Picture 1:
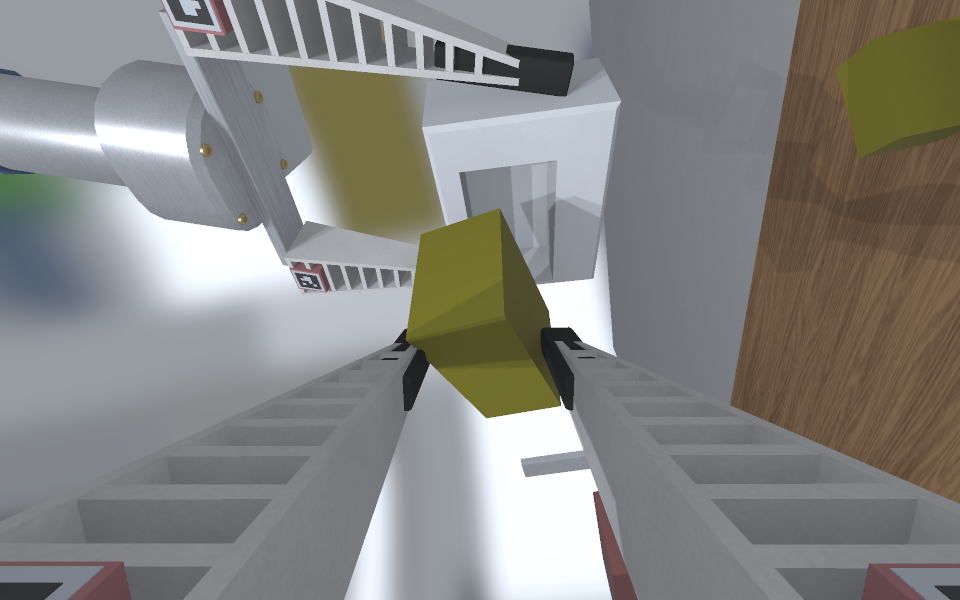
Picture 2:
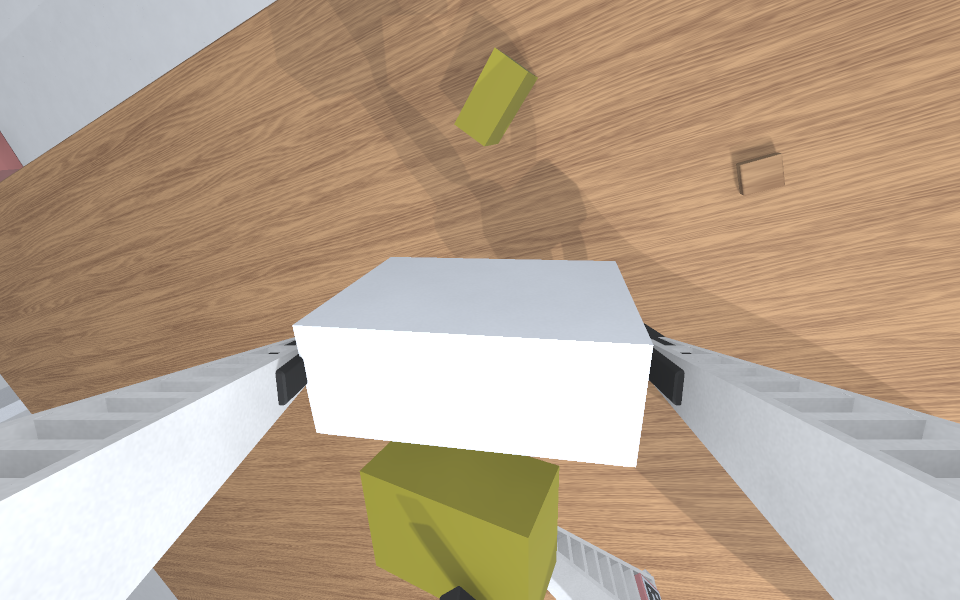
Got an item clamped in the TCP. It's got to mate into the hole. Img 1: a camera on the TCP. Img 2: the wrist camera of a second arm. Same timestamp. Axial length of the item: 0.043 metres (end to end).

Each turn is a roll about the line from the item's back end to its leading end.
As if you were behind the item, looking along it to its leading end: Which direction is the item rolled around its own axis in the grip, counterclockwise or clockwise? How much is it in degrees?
Counterclockwise, 22°

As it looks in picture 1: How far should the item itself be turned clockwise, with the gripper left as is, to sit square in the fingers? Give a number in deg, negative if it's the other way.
22

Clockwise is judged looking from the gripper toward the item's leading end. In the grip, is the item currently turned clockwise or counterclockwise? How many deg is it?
Counterclockwise, 22°

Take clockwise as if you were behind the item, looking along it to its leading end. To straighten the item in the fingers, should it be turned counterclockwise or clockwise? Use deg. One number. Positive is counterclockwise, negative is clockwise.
-22
